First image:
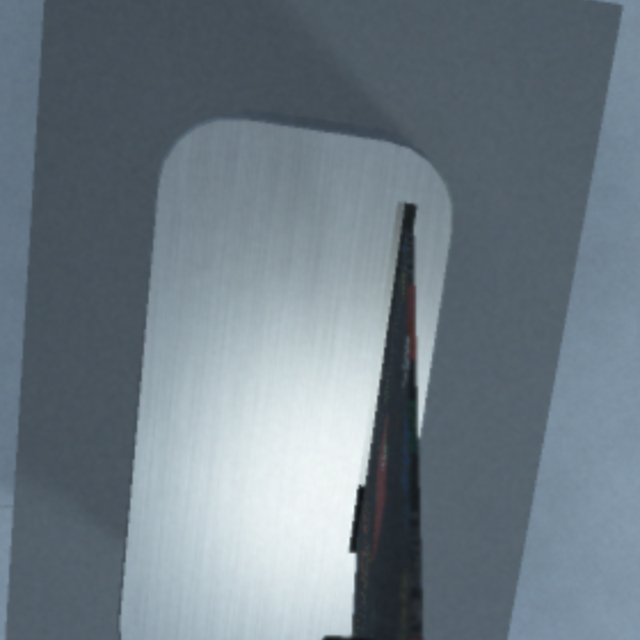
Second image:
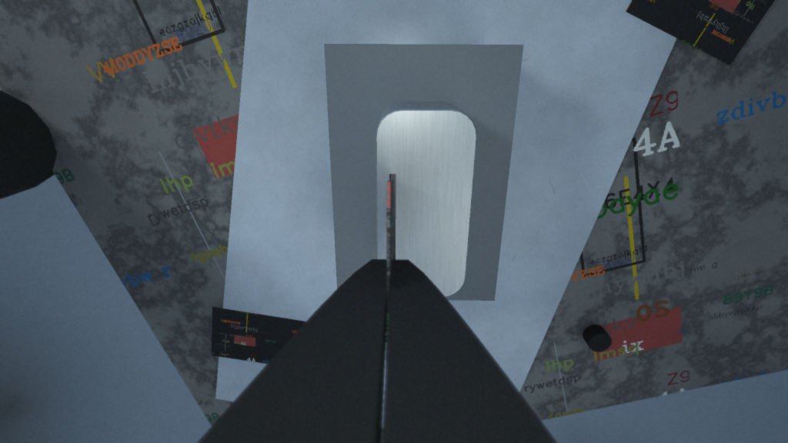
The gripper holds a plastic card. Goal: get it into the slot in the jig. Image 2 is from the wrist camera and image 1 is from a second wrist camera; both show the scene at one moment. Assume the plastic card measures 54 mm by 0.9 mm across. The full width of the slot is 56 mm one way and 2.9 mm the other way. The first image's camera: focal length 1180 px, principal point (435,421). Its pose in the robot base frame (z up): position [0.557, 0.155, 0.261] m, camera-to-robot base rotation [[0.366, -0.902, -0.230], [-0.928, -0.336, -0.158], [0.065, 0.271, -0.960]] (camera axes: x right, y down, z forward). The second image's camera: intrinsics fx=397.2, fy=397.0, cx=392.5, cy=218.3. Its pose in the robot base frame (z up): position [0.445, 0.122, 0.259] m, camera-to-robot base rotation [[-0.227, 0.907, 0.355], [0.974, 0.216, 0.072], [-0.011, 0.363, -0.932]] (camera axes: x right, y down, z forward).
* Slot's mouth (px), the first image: (381,385)
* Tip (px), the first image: (383,392)
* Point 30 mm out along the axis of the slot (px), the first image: (386,441)
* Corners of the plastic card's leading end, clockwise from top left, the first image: (405,231), (412,232), (363,532), (357,531)
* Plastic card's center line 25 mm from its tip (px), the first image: (380,487)
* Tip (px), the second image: (392,238)
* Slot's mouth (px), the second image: (392,230)
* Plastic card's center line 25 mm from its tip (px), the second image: (391,247)
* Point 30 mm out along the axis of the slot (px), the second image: (391,259)
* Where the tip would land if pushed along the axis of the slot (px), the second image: (392,232)
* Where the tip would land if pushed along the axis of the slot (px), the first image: (382,381)
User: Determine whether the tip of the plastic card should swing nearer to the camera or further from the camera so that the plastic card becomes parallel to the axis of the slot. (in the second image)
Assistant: Nearer
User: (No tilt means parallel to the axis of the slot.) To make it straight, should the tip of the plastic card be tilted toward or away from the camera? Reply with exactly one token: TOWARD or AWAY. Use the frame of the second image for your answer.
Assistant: TOWARD
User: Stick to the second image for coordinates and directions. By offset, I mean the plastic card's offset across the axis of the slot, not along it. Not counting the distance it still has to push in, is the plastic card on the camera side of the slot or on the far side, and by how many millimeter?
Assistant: On the far side, 1 mm.
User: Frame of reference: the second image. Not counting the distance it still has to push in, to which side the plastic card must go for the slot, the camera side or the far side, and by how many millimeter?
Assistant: To the camera side, 1 mm.
